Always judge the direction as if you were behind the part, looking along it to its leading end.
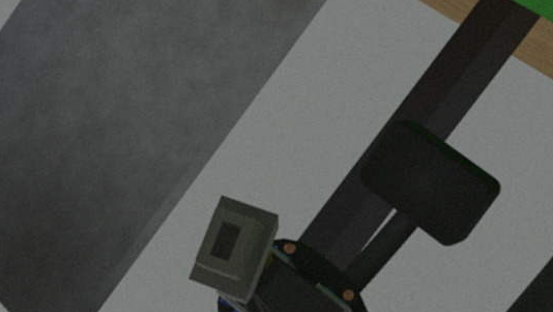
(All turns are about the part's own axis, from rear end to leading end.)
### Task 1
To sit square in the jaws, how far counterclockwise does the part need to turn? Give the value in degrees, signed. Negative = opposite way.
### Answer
18
